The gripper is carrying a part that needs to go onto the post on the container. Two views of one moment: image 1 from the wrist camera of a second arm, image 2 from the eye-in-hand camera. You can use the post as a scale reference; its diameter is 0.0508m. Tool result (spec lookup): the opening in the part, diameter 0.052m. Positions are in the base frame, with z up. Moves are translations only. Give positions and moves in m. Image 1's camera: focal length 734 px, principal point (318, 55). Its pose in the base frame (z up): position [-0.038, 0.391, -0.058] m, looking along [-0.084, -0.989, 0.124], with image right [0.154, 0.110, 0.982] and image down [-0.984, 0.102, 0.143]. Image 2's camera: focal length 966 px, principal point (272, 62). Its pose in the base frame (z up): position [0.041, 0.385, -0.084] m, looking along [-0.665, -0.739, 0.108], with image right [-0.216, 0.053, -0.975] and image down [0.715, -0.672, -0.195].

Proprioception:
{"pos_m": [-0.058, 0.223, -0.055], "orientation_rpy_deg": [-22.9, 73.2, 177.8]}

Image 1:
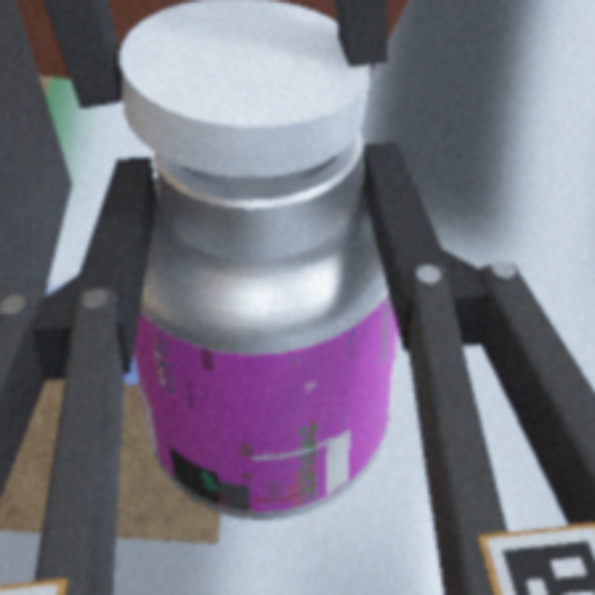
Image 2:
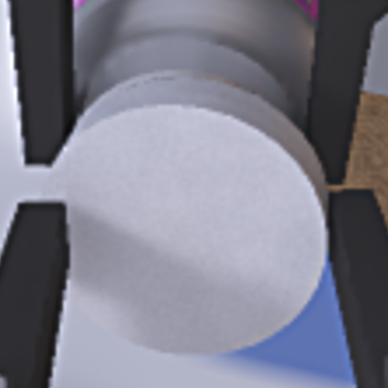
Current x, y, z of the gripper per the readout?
[-0.058, 0.223, -0.055]
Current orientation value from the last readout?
[-22.9, 73.2, 177.8]
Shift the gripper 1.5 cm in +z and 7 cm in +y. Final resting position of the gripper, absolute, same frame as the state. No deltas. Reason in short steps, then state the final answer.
Now at [-0.058, 0.223, -0.055]
Move by [0.000, 0.070, 0.015]
x: -0.058 + 0.000 = -0.058
y: 0.223 + 0.070 = 0.293
z: -0.055 + 0.015 = -0.040
Answer: [-0.058, 0.293, -0.040]
